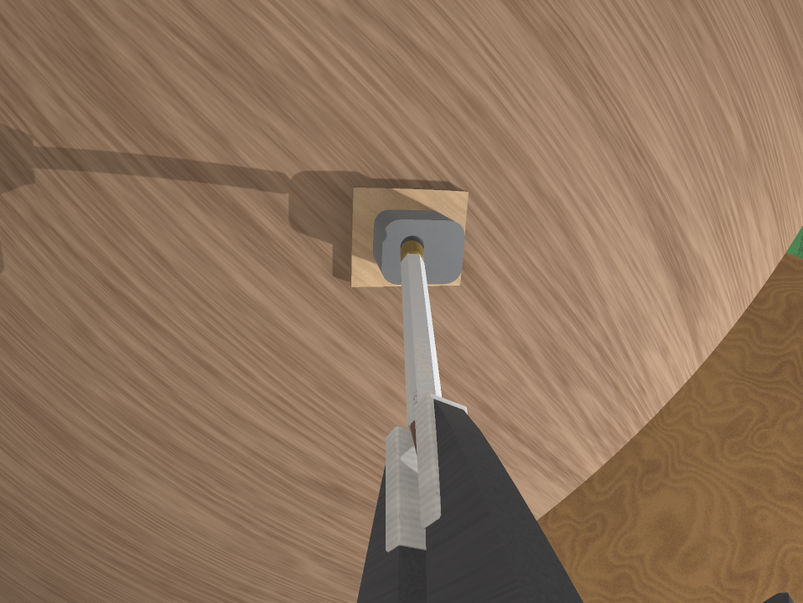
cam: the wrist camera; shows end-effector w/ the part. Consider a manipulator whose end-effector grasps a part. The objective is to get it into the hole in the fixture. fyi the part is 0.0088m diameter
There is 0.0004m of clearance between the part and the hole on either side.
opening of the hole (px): [411, 247]
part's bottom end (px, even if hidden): [411, 249]
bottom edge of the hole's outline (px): [411, 258]
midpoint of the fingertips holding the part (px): [424, 422]
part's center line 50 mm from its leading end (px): [418, 329]
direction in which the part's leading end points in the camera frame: [-0.02, -0.57, 0.82]
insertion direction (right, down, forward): [-0.20, -0.35, 0.91]
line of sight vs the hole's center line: 19°
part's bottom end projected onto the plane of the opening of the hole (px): [406, 243]
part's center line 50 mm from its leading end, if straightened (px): [450, 292]
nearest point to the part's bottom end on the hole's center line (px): [417, 253]
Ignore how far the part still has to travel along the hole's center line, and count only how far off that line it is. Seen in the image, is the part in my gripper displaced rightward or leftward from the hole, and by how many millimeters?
Leftward, 2.4 mm
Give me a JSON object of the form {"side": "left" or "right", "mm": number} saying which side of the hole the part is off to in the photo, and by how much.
{"side": "left", "mm": 2.4}
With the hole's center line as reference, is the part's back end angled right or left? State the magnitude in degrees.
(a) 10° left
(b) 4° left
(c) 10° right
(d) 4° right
a
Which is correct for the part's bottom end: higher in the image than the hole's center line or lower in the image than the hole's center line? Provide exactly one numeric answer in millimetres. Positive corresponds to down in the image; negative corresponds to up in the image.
-1.6
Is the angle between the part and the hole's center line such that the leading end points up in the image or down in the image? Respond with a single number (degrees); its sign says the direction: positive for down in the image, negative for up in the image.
-13
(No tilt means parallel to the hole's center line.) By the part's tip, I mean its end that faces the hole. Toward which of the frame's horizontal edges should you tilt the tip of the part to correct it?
Toward the bottom edge
